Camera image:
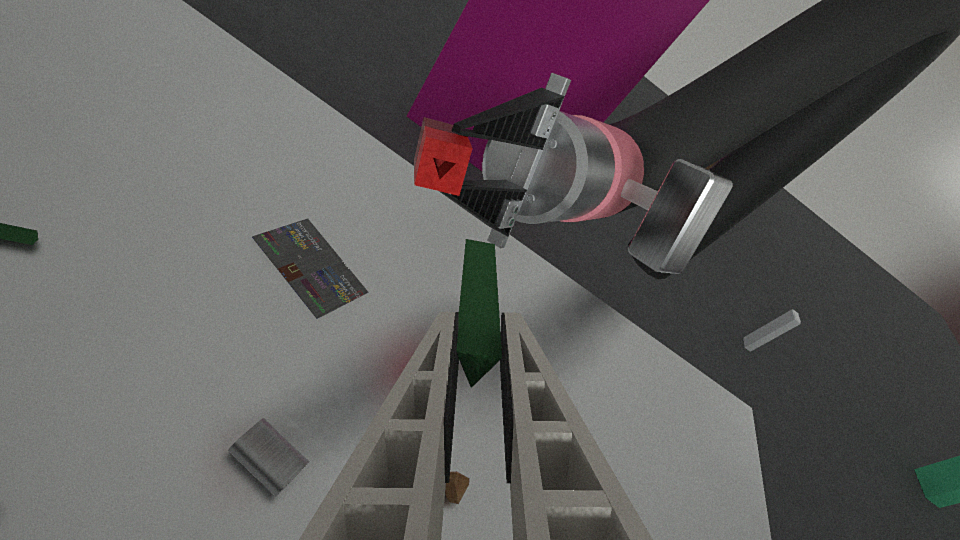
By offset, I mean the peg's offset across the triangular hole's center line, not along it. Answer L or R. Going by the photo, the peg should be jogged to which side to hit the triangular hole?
L

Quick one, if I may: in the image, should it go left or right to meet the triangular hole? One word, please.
left

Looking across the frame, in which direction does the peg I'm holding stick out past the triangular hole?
To the right.

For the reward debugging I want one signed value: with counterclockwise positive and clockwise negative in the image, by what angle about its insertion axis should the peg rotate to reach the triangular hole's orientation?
-4.8°

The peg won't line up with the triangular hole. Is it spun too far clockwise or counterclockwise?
It's spun 4.8° too far counterclockwise.

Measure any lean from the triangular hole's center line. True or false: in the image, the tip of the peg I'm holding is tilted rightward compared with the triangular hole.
True

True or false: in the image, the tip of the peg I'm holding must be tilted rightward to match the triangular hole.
False

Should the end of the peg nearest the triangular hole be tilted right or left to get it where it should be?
left

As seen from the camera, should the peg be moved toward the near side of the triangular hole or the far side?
near

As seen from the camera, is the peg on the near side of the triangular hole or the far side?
far

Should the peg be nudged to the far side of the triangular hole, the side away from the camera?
No

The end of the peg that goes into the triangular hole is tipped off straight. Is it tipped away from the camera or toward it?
away

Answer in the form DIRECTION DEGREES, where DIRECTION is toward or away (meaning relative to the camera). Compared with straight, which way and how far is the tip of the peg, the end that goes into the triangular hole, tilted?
away 8.0

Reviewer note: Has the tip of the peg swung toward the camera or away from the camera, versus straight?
The tip has swung 8.0° away from the camera.
